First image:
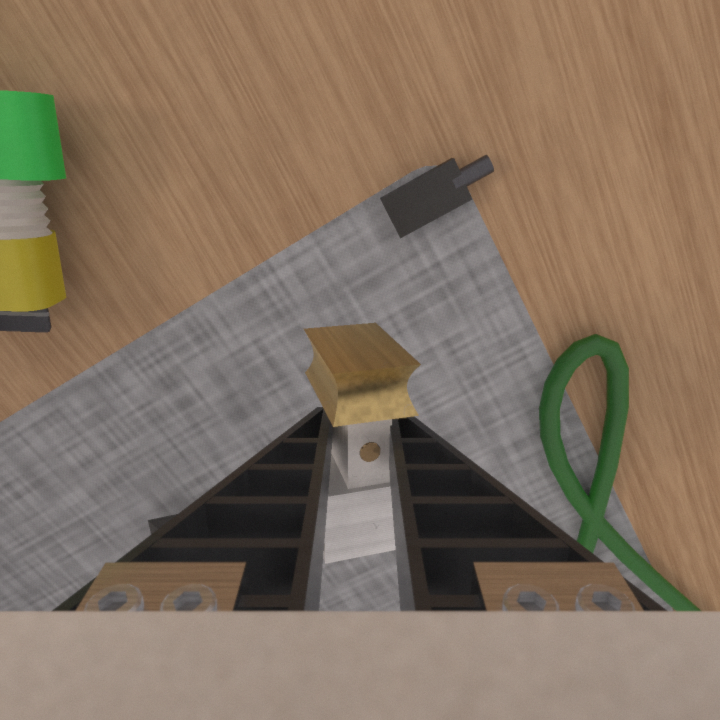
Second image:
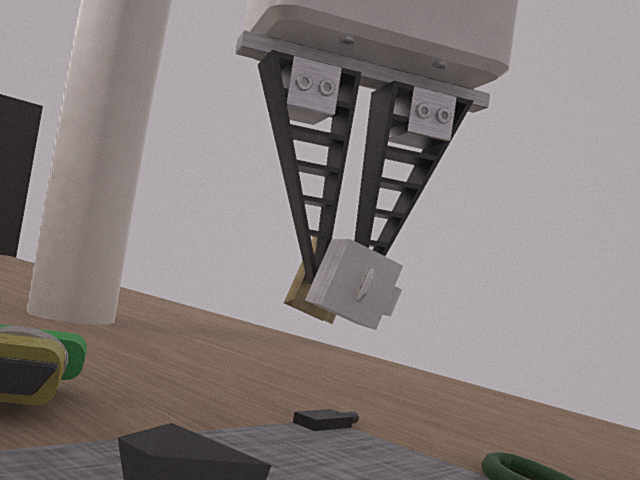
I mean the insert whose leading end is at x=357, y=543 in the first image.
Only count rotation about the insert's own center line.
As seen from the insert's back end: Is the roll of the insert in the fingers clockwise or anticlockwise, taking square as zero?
anticlockwise
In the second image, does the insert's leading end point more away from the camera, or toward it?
toward
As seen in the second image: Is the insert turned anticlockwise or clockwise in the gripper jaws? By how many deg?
clockwise, 16°
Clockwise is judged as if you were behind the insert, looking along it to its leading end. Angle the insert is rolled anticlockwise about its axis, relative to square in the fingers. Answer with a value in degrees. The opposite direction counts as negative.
16
